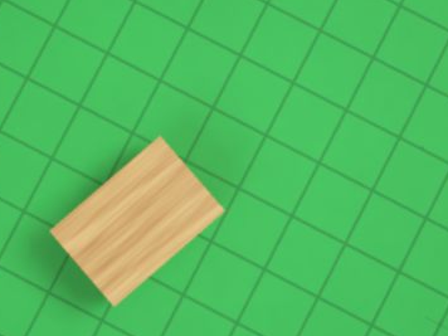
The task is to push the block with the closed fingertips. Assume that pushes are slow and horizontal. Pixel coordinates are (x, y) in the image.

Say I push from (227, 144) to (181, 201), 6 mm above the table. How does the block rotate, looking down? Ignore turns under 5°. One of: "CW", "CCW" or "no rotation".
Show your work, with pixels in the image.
In the image, it goes mostly down.
The center of mass is at (138, 220).
The push's line passes right of the center of mass.
Pushing down, right of the center of mass, turns it clockwise.
Answer: CW
